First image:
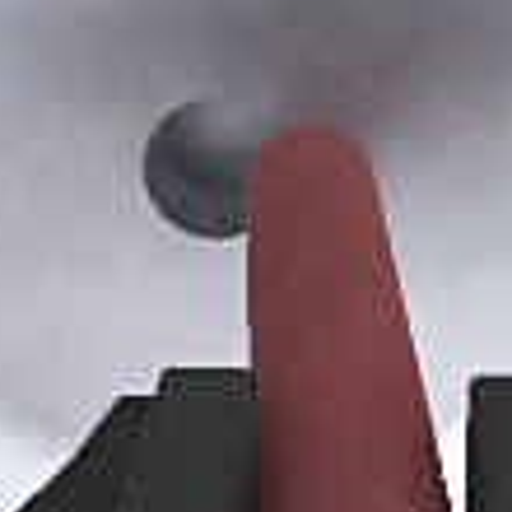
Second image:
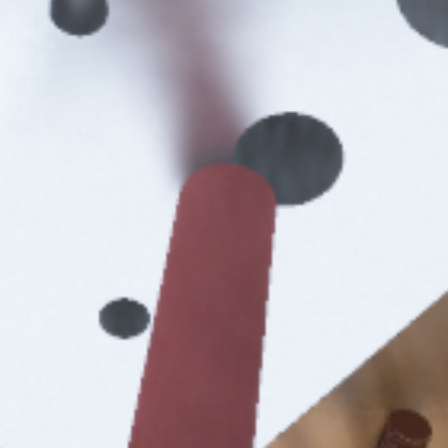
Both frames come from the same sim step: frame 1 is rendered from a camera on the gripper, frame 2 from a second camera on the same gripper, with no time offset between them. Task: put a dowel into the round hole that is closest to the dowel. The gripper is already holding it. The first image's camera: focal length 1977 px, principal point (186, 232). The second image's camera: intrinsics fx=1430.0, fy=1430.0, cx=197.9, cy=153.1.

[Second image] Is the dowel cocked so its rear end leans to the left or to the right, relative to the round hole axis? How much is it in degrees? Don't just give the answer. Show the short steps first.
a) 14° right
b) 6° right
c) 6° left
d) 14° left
Tip at (227, 205)
30 mm back along its center line: (197, 403)
If it were straight, that would be at (237, 411)
The difference has a component of 38.5 px to the left
At about 12.01 px/mm, that's 38.5 / 12.01 = 3.2 mm
Its rear end leans asin(3.2 / 30) = 6° that way, so its tip points to the right
Answer: c
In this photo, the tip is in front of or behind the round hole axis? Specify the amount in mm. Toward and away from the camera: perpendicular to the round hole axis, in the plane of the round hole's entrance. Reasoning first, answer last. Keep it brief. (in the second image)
Tip at (227, 205), round hole at (288, 160)
Gap along the axis ≈ 1.5 mm
Pushed straight in, it lands at (226, 197)
Its miss has a component of 32.1 px away from the viewer
Scale that way ≈ 8.23 px/mm
Offset = 32.1 / 8.23 = 3.9 mm
Answer: Behind, 3.9 mm
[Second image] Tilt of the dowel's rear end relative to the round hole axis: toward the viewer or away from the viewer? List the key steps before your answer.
Tip at (227, 205)
30 mm back along its center line: (197, 403)
If it were straight, that would be at (237, 411)
The difference has a component of 8.7 px toward the viewer
At about 8.98 px/mm, that's 8.7 / 8.98 = 1.0 mm
Its rear end leans asin(1.0 / 30) = 2° that way, so its tip points away from the viewer
Answer: Toward
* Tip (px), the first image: (310, 187)
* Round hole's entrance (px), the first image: (214, 169)
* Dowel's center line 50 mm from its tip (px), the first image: (344, 466)
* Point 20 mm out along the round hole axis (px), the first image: (193, 226)
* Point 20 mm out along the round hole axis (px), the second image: (302, 283)
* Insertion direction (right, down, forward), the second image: [-0.01, -0.54, 0.84]
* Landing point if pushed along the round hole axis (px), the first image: (310, 183)
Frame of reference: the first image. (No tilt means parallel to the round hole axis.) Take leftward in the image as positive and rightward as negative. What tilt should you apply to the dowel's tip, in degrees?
-4°
